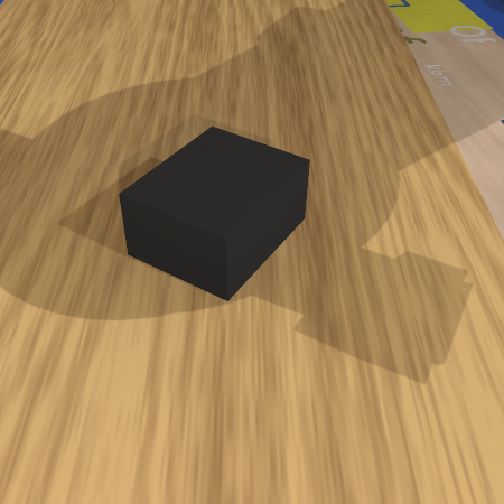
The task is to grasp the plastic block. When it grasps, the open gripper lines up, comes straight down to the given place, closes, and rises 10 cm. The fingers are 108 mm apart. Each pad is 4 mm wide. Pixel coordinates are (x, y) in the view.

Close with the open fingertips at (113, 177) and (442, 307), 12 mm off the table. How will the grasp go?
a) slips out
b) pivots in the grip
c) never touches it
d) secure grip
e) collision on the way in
d
